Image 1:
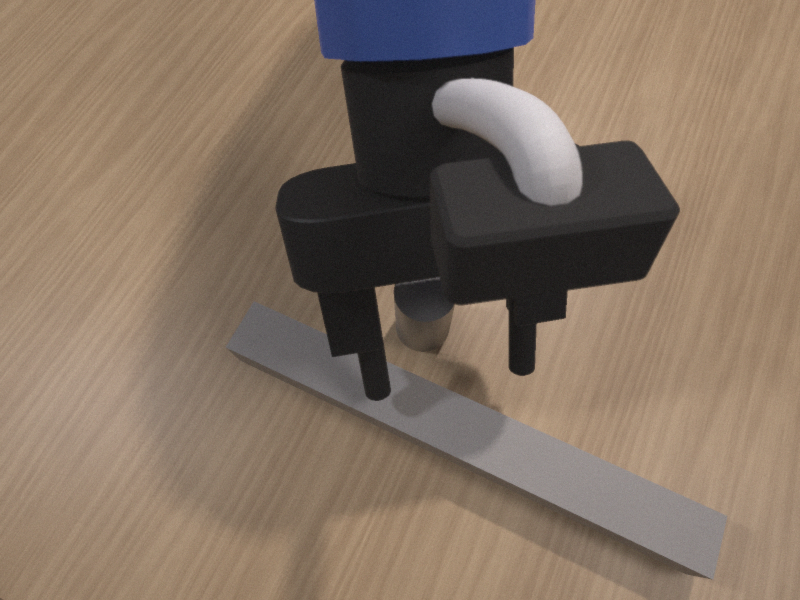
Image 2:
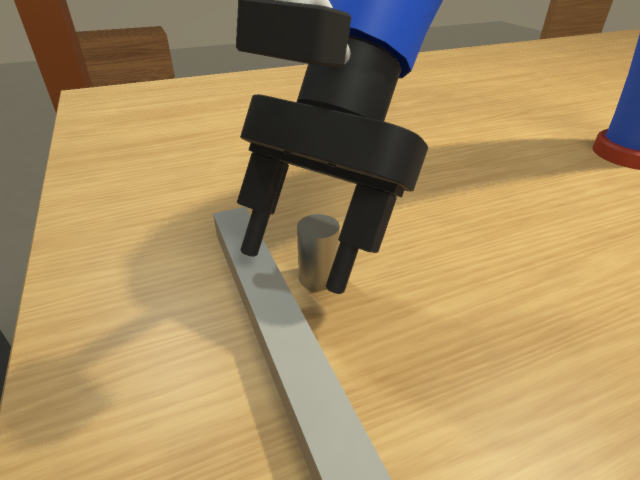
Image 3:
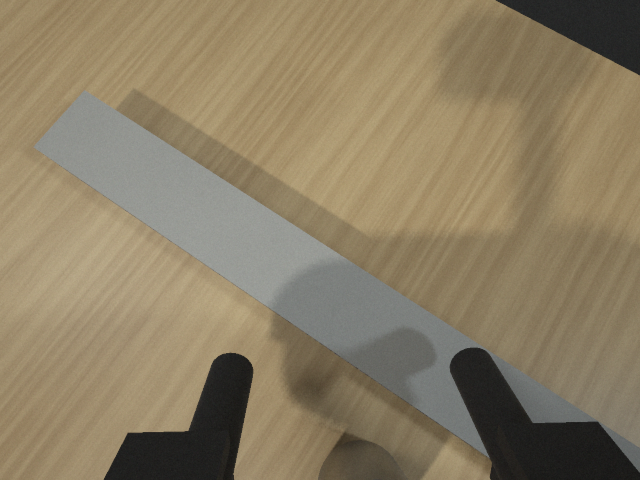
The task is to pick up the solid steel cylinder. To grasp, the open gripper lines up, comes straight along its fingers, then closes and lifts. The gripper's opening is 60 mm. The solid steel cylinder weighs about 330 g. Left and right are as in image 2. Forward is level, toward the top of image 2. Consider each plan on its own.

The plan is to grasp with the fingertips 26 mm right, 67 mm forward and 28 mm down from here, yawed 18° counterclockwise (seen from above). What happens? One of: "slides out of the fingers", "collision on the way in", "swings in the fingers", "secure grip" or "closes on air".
closes on air

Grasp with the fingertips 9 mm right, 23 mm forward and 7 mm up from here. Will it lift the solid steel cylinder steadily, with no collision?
No

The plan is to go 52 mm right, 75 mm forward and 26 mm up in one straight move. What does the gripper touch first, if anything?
Nothing
